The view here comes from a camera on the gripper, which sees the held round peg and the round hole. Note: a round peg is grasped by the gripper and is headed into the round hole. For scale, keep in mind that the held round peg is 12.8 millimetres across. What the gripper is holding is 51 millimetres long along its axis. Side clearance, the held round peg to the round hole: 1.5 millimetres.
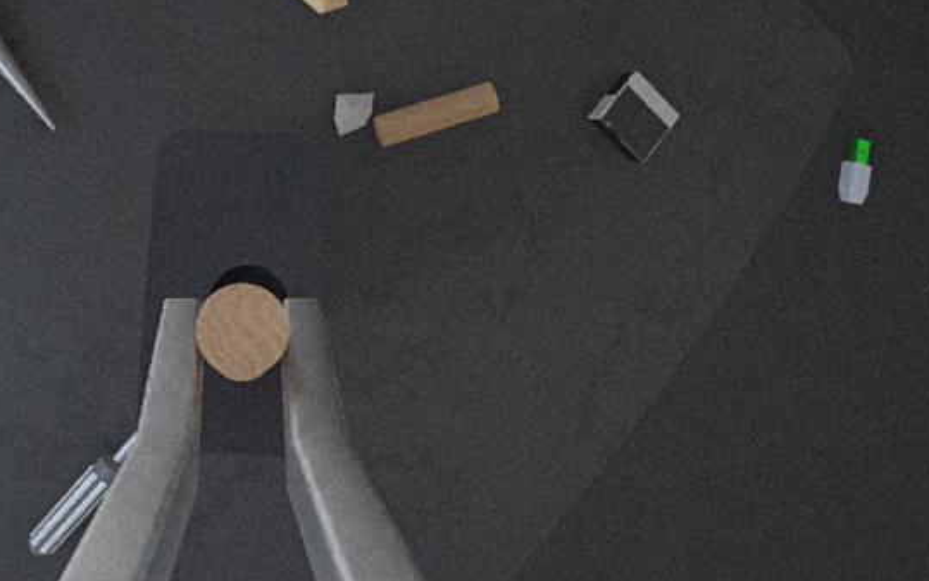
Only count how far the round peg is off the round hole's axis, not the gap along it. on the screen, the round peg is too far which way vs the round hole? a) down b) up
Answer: a
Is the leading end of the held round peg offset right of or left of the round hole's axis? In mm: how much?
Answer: left, 1.1 mm
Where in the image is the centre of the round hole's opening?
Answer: (248, 304)
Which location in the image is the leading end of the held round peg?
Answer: (242, 348)
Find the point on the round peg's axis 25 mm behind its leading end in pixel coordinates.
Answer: (242, 341)
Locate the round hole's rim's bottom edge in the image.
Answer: (248, 344)
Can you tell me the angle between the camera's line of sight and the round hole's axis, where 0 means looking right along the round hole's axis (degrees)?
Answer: 6°
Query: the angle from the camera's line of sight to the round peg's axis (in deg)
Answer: 3°
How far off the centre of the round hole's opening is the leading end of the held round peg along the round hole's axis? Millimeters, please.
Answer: Unclear when looking along the axis: roughly 0 to 12 mm. A side view would help.
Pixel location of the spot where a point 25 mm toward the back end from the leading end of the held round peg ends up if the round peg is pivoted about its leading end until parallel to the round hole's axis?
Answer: (242, 341)
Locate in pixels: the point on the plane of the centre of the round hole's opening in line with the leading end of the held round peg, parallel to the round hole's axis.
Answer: (242, 348)
